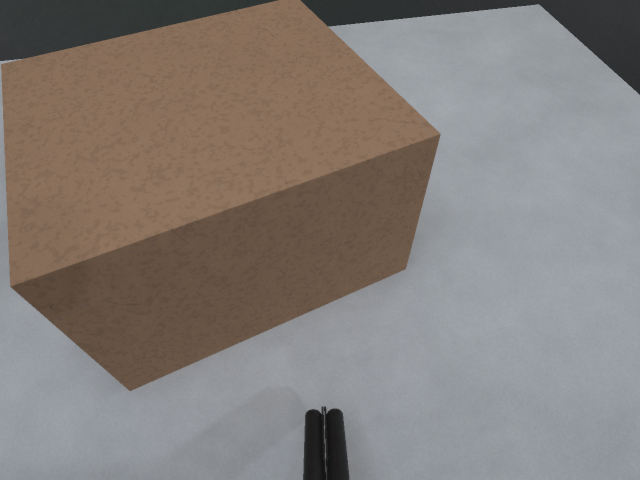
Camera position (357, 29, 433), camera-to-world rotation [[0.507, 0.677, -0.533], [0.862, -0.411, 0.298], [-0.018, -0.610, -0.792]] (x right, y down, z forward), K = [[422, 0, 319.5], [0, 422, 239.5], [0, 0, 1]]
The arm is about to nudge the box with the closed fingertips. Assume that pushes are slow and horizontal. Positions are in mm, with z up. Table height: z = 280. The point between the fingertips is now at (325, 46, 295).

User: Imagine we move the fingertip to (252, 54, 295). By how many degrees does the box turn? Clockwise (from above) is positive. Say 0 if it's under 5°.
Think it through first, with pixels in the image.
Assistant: The push goes from (324, 420) to (249, 246).
In the image, it goes mostly up.
The center of mass is at (220, 175). Projected to the push's height, it's at (230, 211).
The push's line passes through the center of mass.
Pushing up, through the center of mass, slides it with almost no turn.
Answer: 0

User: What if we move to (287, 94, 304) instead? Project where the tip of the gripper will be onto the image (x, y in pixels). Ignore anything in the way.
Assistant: (381, 251)

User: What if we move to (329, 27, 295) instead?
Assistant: (273, 465)
